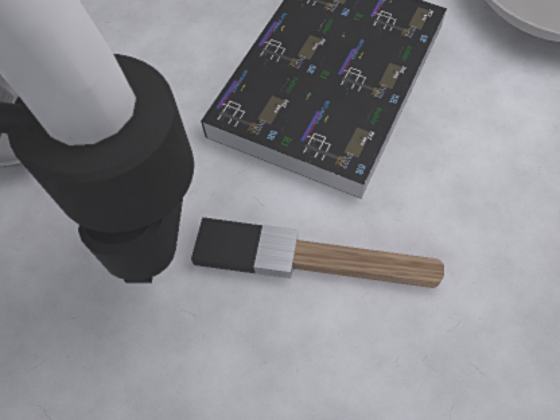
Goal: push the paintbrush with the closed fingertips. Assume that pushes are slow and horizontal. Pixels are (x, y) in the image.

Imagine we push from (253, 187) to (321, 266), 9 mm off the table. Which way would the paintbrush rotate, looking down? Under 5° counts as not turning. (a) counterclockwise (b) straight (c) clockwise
b
